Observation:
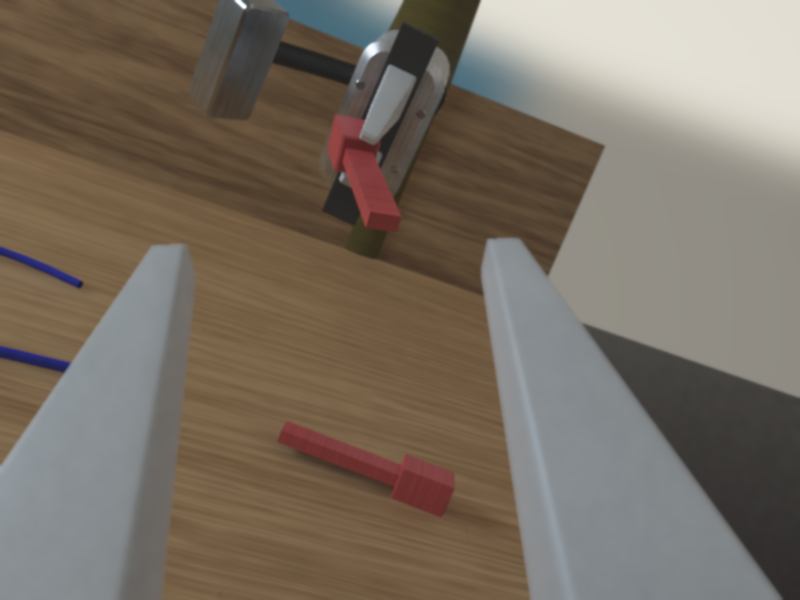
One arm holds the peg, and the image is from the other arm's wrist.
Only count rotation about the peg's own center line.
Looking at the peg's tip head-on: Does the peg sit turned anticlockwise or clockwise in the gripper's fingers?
Anticlockwise

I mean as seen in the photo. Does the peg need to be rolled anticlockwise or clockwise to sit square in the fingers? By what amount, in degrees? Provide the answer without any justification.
9° clockwise
